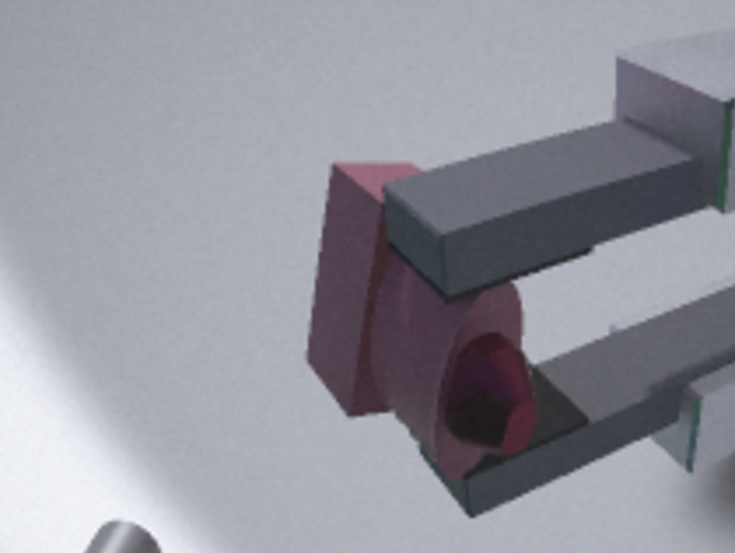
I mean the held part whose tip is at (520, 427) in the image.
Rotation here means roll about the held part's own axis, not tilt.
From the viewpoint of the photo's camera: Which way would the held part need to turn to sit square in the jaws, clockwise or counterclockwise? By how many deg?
Counterclockwise, 18°
